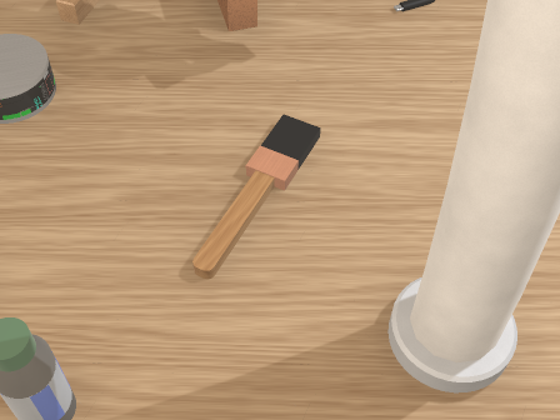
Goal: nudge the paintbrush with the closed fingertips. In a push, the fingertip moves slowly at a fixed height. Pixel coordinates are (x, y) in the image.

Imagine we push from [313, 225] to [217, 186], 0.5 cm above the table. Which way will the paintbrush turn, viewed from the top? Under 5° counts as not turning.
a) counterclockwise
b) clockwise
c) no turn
b
